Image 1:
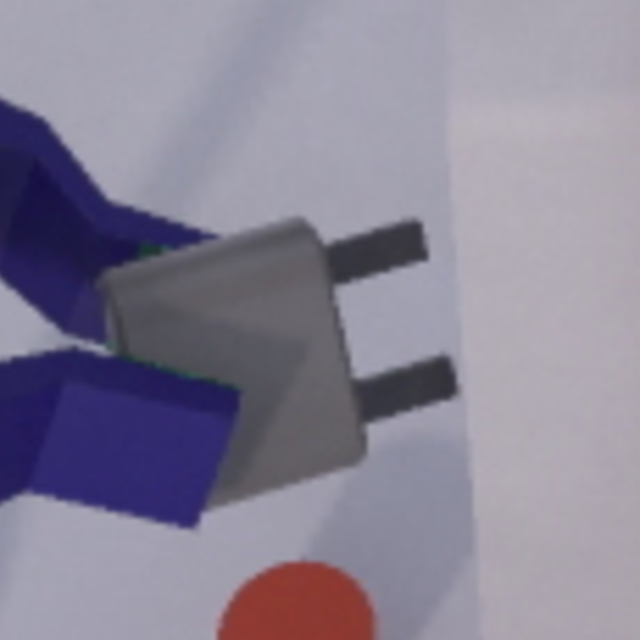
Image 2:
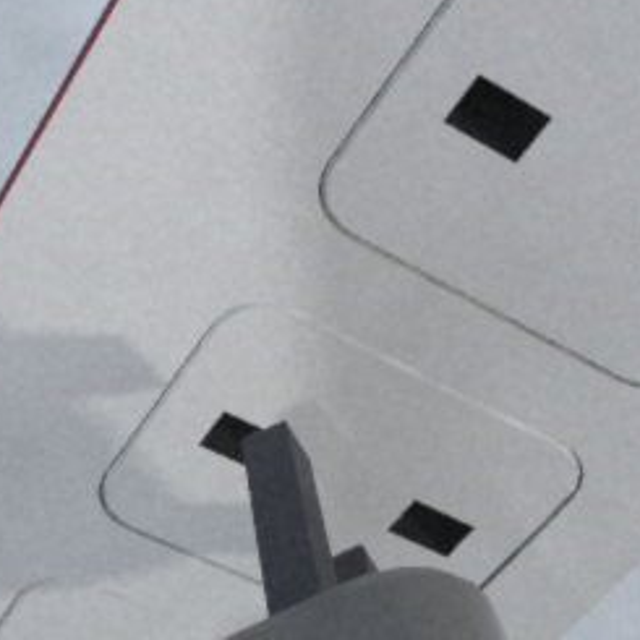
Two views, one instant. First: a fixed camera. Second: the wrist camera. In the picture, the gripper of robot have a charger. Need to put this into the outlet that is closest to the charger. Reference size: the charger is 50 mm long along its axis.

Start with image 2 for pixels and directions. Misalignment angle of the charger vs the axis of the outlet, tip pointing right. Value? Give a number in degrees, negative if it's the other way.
-15
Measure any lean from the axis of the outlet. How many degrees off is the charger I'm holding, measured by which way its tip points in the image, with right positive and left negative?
-15°
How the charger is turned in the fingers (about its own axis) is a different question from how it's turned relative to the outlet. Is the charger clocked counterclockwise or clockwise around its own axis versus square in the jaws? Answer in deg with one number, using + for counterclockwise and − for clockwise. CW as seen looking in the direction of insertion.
18
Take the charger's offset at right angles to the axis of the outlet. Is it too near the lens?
Yes
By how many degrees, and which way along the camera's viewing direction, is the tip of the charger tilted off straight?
7° toward the camera
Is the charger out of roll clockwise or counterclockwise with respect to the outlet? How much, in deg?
39° clockwise
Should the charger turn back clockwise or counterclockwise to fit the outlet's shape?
counterclockwise
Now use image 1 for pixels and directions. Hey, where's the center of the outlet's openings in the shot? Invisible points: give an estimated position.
[475, 333]
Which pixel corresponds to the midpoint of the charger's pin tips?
[439, 305]
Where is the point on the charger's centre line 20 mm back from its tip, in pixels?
[315, 342]
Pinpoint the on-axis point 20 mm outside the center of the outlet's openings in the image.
[348, 339]
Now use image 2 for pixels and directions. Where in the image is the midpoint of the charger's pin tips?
[316, 508]
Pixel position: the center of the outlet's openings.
[340, 487]
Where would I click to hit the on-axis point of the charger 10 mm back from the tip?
[341, 622]
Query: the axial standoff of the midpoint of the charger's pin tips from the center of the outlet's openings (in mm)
5.7
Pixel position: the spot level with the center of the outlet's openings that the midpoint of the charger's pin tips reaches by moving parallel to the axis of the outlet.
[319, 457]
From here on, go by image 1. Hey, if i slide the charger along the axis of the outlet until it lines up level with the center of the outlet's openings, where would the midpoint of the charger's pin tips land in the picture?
[475, 304]
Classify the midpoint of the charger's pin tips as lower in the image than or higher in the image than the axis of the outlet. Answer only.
Higher
